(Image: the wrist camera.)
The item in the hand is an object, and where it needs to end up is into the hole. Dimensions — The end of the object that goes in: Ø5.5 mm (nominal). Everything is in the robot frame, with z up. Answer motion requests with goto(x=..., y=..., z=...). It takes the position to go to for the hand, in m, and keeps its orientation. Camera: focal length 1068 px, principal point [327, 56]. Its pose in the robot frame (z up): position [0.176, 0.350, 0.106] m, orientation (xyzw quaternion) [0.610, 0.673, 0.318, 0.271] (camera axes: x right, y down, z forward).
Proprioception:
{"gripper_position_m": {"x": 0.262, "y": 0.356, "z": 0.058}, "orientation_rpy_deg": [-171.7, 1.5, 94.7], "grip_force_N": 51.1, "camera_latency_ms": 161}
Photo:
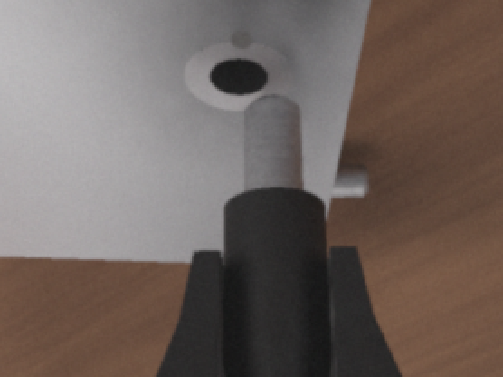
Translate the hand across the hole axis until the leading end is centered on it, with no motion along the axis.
goto(x=0.261, y=0.353, z=0.058)

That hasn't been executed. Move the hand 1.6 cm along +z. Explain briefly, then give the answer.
Now at {"x": 0.262, "y": 0.356, "z": 0.058}
Move by {"x": 0.000, "y": 0.000, "z": 0.016}
x: 0.262 + 0.000 = 0.262
y: 0.356 + 0.000 = 0.356
z: 0.058 + 0.016 = 0.074
Answer: goto(x=0.262, y=0.356, z=0.074)

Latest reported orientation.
[-171.7, 1.5, 94.7]
